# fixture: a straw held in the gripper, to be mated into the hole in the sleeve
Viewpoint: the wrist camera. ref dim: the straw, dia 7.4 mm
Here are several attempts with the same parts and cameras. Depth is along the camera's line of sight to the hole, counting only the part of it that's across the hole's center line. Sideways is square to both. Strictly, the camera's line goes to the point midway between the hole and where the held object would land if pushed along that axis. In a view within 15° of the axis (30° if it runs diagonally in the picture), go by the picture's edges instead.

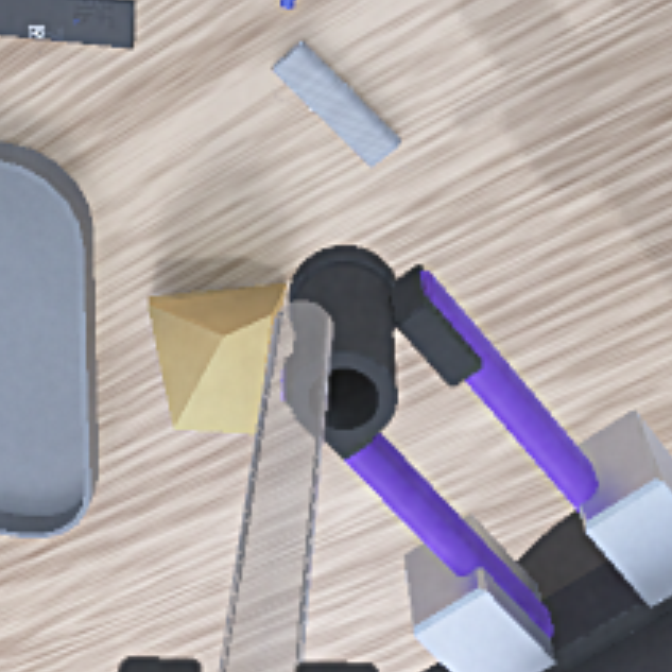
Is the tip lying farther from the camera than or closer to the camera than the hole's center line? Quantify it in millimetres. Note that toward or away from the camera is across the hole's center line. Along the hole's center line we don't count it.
closer, 23.6 mm
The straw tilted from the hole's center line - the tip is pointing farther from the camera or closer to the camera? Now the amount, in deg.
closer, 4.2°
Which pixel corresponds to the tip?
[303, 327]

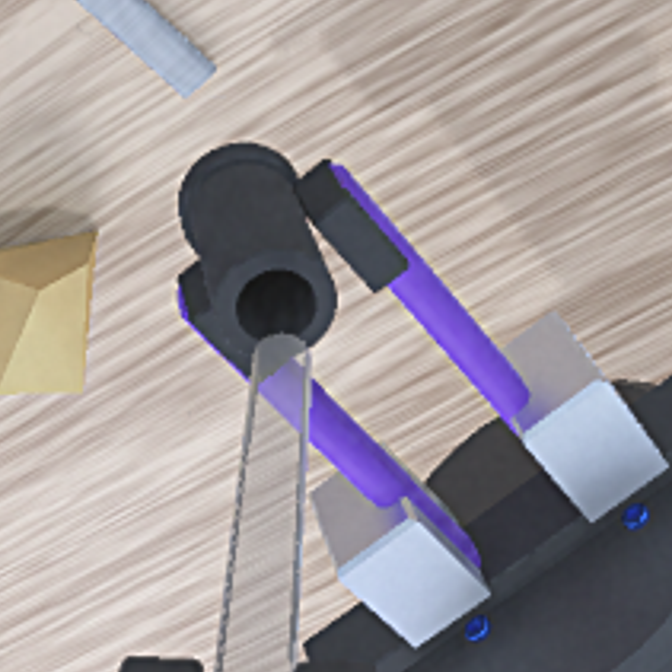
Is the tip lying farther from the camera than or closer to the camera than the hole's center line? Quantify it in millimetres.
farther, 4.4 mm
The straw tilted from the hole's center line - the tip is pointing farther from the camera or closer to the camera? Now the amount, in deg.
farther, 4.0°
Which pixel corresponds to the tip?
[282, 359]

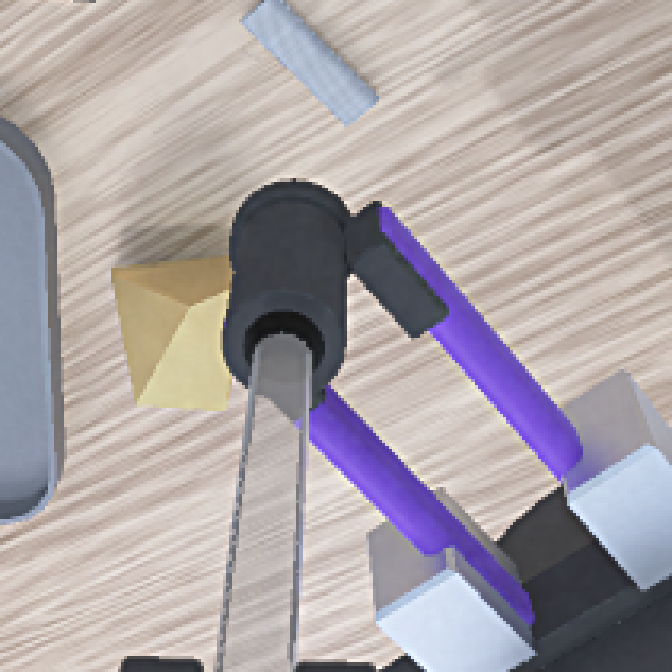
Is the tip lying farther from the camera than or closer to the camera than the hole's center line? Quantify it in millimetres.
0.0 mm
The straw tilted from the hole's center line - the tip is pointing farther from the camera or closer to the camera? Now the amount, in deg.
0.0°
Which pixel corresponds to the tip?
[282, 359]

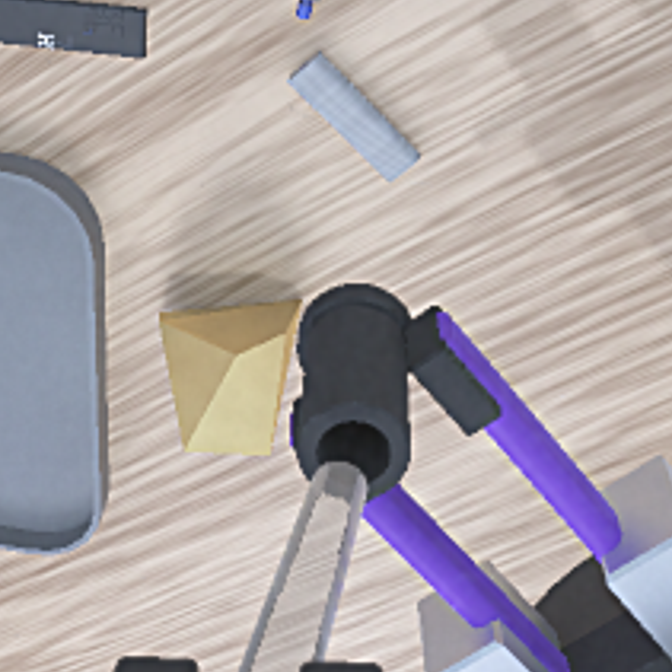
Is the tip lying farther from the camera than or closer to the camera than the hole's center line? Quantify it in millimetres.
closer, 2.4 mm
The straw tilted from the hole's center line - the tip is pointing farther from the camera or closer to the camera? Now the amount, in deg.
farther, 14.6°
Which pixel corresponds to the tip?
[338, 488]

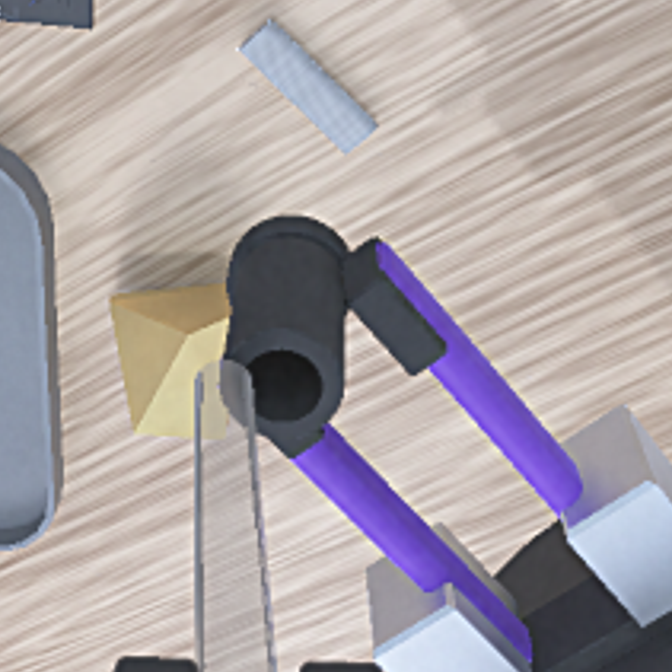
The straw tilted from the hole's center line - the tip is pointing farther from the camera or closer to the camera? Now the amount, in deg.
farther, 2.9°
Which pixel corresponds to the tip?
[222, 386]

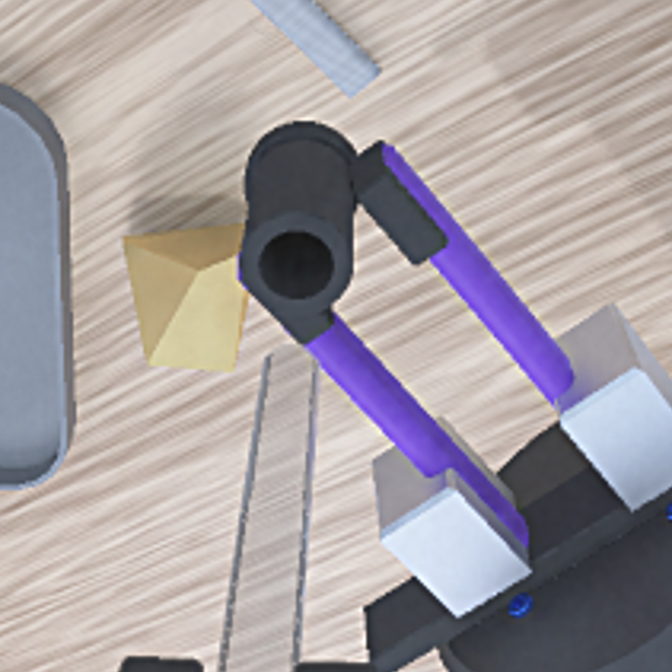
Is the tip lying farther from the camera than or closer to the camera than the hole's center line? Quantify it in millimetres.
farther, 4.4 mm
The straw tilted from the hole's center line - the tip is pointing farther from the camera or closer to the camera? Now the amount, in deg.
farther, 1.0°
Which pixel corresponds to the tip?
[291, 369]

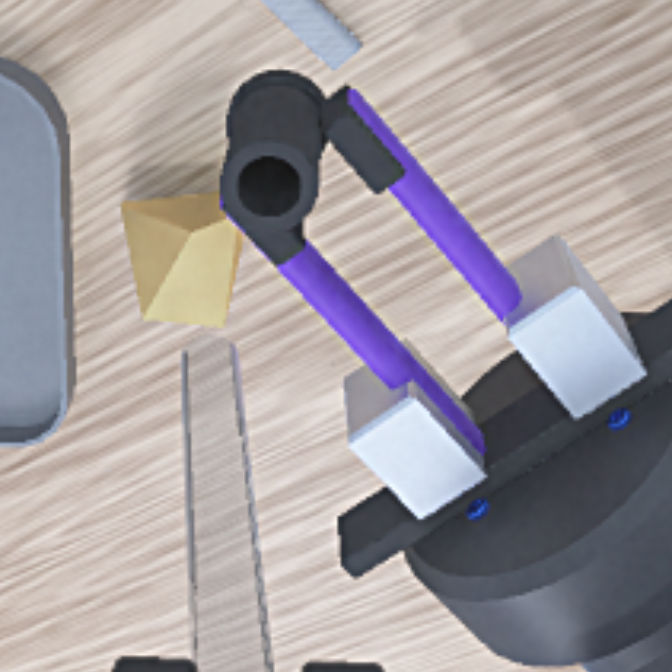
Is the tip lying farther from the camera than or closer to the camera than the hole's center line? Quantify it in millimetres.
farther, 3.6 mm
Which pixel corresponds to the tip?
[210, 361]

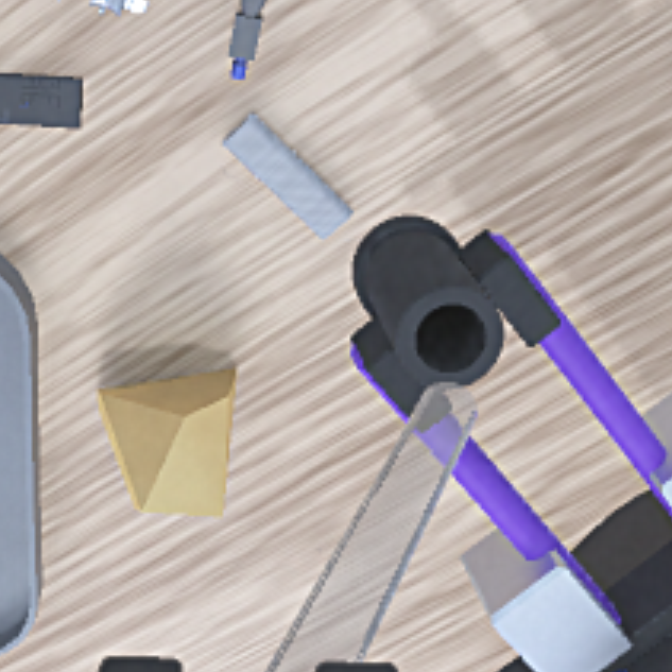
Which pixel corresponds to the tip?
[448, 409]
